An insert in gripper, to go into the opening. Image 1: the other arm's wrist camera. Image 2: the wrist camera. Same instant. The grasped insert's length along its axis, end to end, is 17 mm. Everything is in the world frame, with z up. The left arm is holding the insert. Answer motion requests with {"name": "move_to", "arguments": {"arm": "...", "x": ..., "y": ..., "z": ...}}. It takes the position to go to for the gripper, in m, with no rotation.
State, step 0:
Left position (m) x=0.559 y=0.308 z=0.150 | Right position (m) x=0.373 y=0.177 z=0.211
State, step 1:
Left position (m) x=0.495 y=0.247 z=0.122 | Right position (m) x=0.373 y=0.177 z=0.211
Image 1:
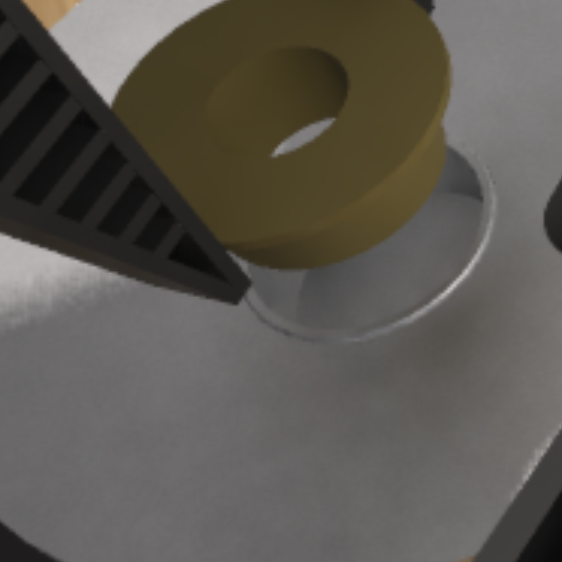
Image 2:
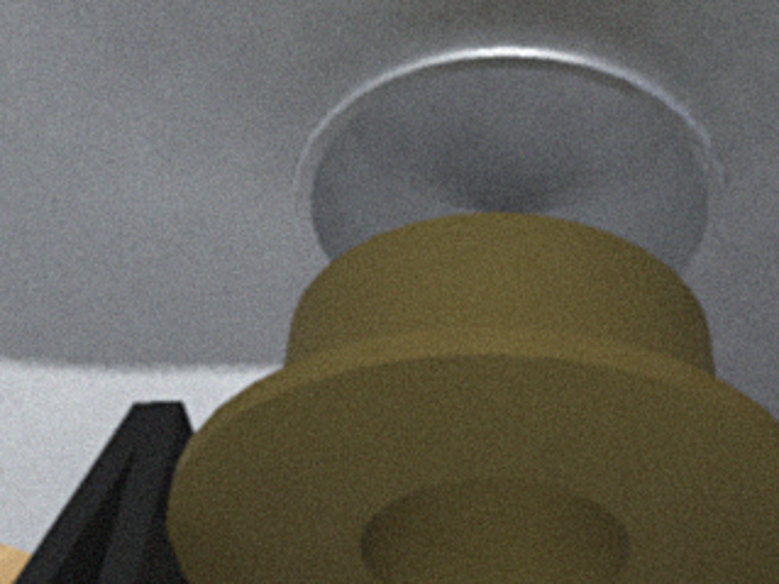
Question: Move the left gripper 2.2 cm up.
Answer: {"name": "move_to", "arguments": {"arm": "left", "x": 0.495, "y": 0.247, "z": 0.144}}
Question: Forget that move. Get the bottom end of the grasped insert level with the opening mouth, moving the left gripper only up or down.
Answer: {"name": "move_to", "arguments": {"arm": "left", "x": 0.495, "y": 0.247, "z": 0.107}}
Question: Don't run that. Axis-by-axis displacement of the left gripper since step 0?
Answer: x=-0.064 y=-0.061 z=-0.028
